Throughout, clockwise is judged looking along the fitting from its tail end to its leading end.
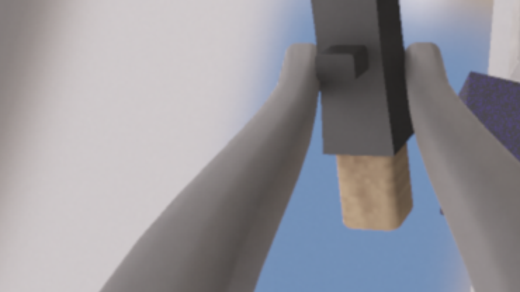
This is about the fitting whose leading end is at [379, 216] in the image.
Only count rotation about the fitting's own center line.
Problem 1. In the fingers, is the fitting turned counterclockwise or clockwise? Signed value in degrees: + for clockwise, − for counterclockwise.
21
